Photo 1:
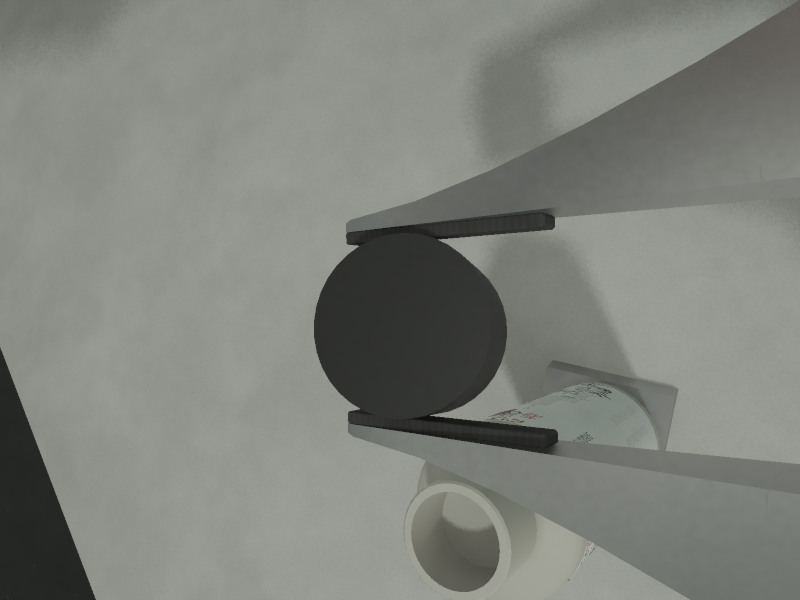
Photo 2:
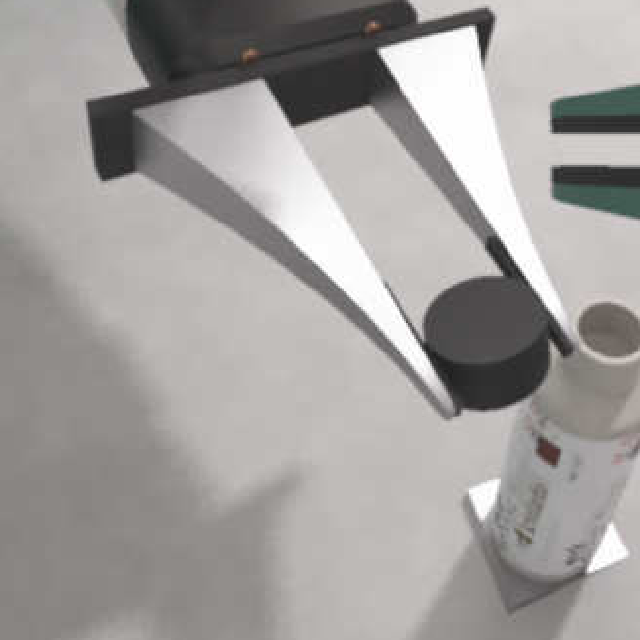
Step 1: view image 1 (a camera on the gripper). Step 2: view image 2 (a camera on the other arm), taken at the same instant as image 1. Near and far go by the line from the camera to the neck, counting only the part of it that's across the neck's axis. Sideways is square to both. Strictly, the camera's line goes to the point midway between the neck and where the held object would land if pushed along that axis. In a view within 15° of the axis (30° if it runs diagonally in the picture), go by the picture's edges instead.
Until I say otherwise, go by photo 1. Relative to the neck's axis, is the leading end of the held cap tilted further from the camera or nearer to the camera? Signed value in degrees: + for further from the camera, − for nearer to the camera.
15

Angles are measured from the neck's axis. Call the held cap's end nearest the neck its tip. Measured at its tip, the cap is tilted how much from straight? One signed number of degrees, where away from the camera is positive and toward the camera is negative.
+15°

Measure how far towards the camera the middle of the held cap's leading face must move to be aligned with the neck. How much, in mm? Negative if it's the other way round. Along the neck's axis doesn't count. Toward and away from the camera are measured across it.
-16.7

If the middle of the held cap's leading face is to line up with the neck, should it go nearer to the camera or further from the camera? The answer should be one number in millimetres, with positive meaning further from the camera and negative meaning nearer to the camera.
16.7

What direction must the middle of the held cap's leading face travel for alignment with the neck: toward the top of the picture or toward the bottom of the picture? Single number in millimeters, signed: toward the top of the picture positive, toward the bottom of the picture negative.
-36.0

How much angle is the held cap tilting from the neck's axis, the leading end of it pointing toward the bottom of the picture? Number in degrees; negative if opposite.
1
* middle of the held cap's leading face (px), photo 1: (425, 332)
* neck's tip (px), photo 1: (453, 541)
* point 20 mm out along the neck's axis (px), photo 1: (398, 580)
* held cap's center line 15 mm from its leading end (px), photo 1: (399, 324)
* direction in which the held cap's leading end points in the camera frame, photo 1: [0.30, 0.12, 0.94]
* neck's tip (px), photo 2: (611, 329)
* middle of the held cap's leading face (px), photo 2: (491, 364)
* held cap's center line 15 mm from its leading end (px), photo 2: (485, 317)
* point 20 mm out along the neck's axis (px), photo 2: (627, 280)
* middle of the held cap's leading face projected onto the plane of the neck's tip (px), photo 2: (485, 393)
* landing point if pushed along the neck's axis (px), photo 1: (455, 329)

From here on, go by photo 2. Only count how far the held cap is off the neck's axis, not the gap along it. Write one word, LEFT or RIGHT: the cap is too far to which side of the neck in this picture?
LEFT

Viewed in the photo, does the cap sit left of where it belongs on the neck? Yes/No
Yes
